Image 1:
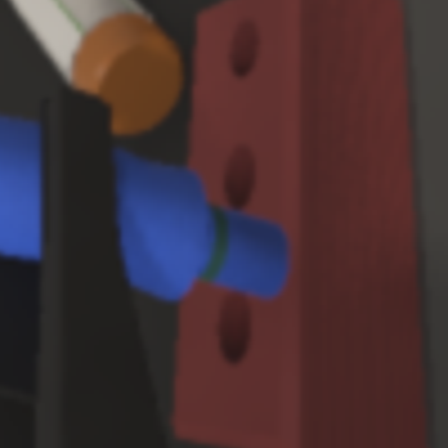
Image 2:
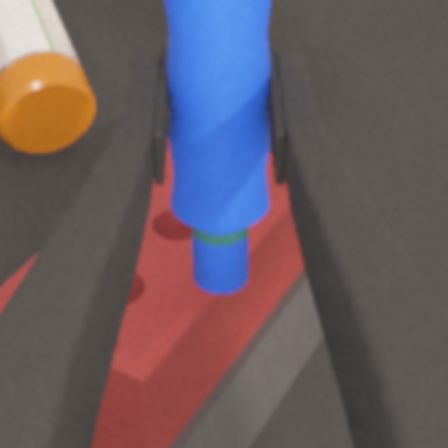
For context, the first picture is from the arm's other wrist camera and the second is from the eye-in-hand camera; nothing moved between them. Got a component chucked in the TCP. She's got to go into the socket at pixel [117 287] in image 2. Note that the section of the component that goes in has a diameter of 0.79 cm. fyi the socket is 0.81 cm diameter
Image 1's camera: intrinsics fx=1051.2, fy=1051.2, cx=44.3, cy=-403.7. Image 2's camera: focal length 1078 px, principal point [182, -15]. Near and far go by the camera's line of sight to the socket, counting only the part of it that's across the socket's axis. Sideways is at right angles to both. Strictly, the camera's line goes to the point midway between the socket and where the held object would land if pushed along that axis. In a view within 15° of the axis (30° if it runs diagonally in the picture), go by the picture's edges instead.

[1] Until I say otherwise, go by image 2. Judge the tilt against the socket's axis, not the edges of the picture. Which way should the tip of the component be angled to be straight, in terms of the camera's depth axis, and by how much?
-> Away from the camera, 2°
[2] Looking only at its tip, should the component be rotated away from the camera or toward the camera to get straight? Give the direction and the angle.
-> Away from the camera, 2°
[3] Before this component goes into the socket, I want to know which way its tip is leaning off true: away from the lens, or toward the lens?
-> Toward the lens
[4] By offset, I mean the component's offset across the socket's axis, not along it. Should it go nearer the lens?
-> No
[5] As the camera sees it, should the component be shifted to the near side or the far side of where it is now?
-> the far side
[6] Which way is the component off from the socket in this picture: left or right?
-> right
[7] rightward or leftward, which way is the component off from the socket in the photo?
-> rightward
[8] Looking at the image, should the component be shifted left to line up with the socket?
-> Yes
